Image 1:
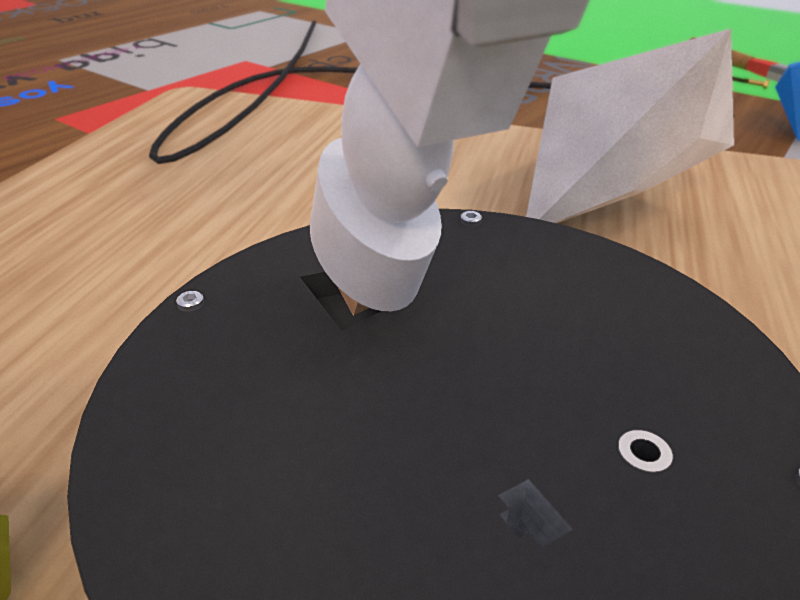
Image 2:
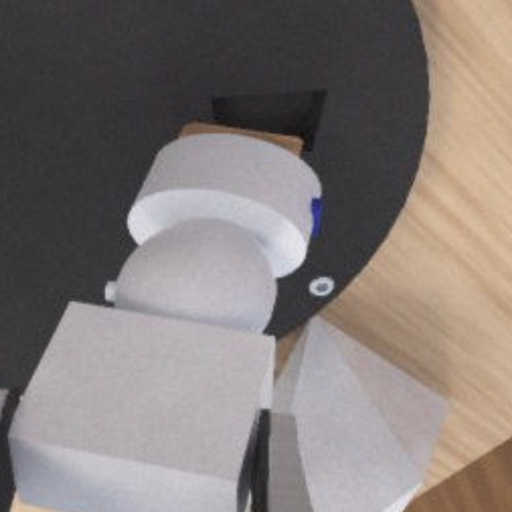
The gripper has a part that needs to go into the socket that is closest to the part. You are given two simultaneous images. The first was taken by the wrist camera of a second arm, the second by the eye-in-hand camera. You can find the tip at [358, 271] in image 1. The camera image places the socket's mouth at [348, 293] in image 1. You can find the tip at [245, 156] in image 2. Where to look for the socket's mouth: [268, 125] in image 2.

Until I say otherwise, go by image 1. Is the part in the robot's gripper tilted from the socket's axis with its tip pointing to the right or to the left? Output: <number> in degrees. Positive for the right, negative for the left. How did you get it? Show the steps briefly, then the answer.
Tip at [358, 271]
50 mm back along its center line: [404, 104]
If it were straight, that would be at [350, 58]
The difference has a component of 48.6 px to the right
At about 5.37 px/mm, that's 48.6 / 5.37 = 9.1 mm
Its tail end leans asin(9.1 / 50) = 10° that way, so its tip points to the left
Answer: -10

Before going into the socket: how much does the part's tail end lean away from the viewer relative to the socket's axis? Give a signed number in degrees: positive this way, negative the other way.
-19

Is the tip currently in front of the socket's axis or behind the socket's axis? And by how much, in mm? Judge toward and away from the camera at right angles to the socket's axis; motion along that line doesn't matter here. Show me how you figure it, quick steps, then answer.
Image 1: tip at [358, 271], socket at [348, 293]
Image 2: tip at [245, 156], socket at [268, 125]
Let g be the gap along the axis, d the offset away from image 1's camera, and s the offset to the right in image 1
s ≈ 2.9 mm
In image 1 it looks 5.2 mm out along the axis: 0.81 g + 0.59 d - 0.01 s = 5.2
In image 2 it looks -6.8 mm across the axis (right is positive): 0.74 d - 0.67 s = -6.8
Solving: g = 11.2 mm, d = -6.6 mm
Answer: in front, 6.6 mm
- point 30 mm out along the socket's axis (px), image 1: [342, 188]
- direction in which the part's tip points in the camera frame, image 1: [-0.22, 0.56, 0.80]
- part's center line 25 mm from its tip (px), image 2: [217, 231]
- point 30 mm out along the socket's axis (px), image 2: [295, 207]
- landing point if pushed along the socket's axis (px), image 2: [237, 127]
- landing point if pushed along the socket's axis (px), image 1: [360, 307]
